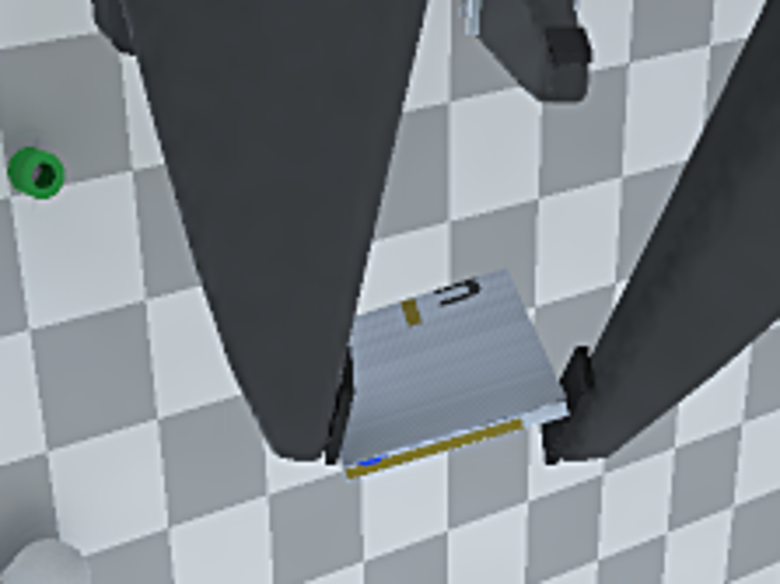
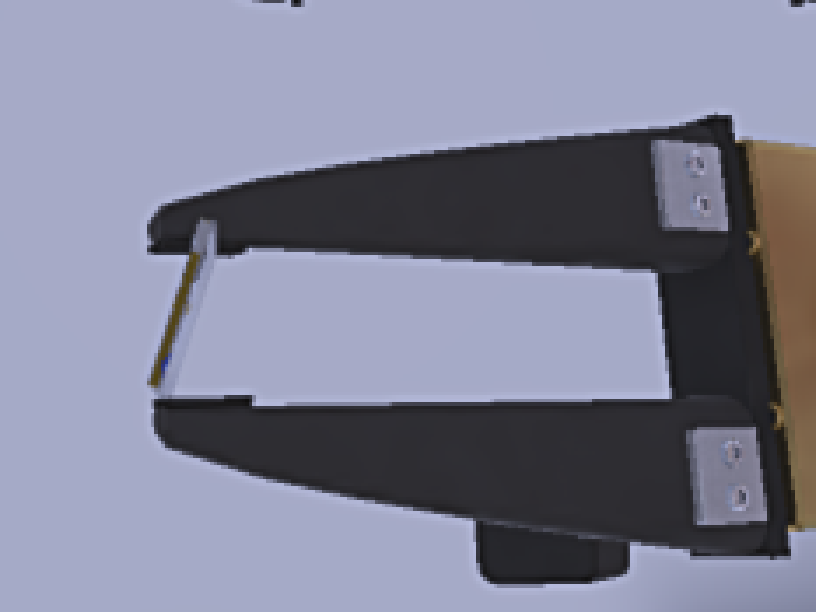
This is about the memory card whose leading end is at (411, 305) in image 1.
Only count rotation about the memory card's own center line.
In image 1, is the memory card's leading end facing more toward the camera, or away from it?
Away

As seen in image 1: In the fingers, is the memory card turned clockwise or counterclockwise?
Counterclockwise

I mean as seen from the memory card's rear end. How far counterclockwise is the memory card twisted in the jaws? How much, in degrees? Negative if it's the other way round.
+20
